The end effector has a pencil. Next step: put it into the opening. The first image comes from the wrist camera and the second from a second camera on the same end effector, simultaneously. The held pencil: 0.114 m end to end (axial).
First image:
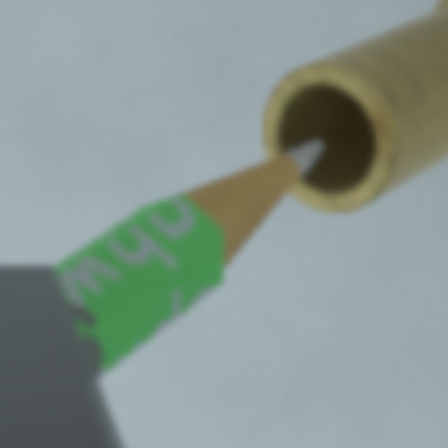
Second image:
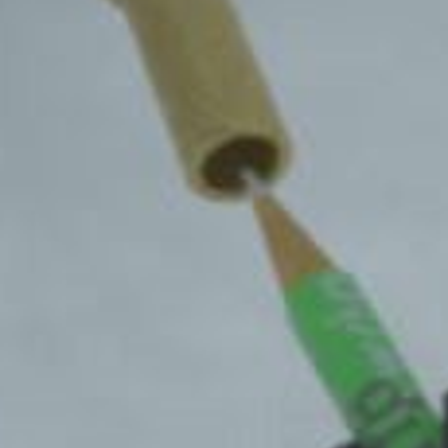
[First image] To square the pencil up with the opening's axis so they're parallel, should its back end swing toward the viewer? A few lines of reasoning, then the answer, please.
If it were straight, the pencil would be seen about 34° from end-on
It's seen about 38° from end-on
Its back end leans 38 - 34 = 4° away from the viewer, so its leading end points toward the viewer
Answer: yes
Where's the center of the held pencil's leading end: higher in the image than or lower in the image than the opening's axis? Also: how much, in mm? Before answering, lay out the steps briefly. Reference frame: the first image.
Leading end at [317, 146], opening at [324, 140]
Gap along the axis ≈ 1.1 mm
Pushed straight in, it lands at [323, 144]
Its miss has a component of 2.8 px toward the bottom of the picture
Scale that way ≈ 11.24 px/mm
Offset = 2.8 / 11.24 = 0.2 mm
Answer: 0.2 mm lower
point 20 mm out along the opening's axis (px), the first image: [198, 203]
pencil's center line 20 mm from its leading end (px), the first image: [191, 238]
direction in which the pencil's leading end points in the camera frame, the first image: [0.63, -0.45, 0.63]
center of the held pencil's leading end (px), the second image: [246, 171]
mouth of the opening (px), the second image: [241, 166]
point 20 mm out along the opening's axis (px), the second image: [291, 294]
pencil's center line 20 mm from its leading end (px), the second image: [314, 288]
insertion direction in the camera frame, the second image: [-0.35, -0.82, 0.45]
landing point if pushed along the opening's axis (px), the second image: [243, 165]
